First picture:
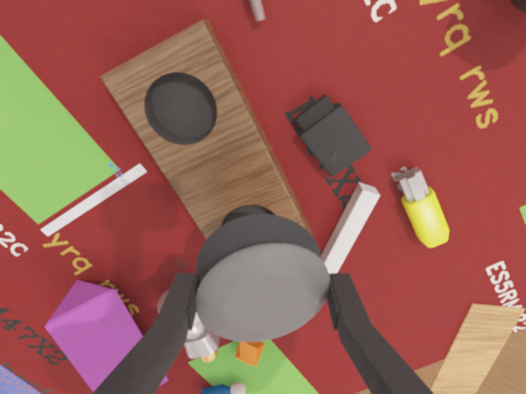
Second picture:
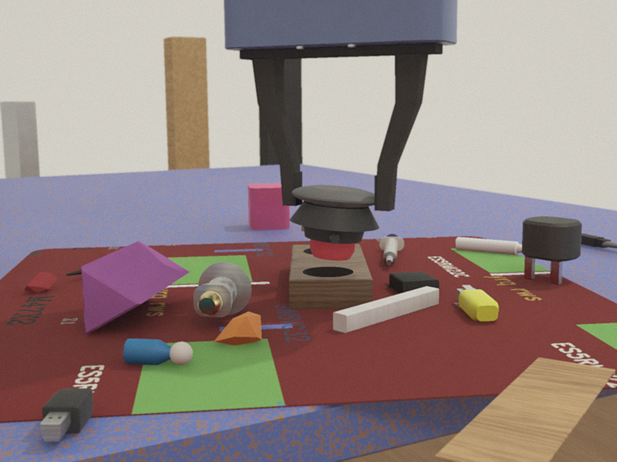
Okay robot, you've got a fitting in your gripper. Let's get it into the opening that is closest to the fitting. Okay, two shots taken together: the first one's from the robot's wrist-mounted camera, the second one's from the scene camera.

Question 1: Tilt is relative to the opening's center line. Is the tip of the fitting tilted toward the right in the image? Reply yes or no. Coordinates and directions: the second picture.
no
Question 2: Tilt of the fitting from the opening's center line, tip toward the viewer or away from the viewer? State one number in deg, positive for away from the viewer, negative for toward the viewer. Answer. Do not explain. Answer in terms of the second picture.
+0.5
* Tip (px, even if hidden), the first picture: (256, 243)
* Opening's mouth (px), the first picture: (251, 231)
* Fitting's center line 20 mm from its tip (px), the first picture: (259, 266)
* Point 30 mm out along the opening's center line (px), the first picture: (249, 266)
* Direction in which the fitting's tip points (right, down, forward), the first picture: [-0.09, -0.42, 0.90]
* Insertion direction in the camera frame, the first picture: [0.00, -0.45, 0.89]
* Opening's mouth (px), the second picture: (328, 271)
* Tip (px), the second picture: (331, 256)
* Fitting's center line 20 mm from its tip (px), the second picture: (334, 226)
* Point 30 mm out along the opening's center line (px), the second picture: (327, 226)
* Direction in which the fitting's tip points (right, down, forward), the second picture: [-0.08, 0.98, 0.17]
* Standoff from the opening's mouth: 10 mm
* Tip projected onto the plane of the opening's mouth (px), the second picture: (331, 272)
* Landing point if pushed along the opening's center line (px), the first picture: (256, 232)
